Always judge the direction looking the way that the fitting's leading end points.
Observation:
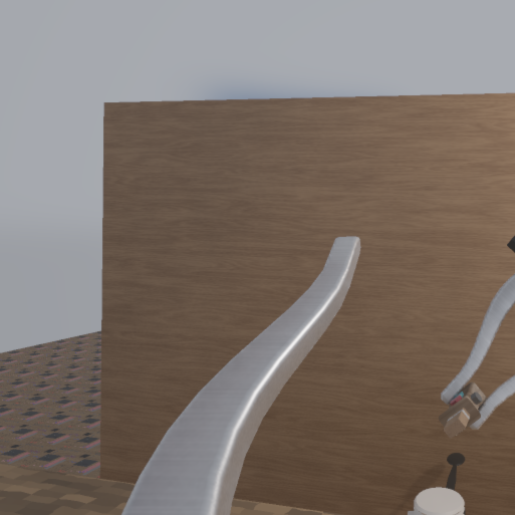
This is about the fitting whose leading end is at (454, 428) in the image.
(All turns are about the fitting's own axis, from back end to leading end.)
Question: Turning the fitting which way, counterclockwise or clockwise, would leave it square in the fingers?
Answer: clockwise
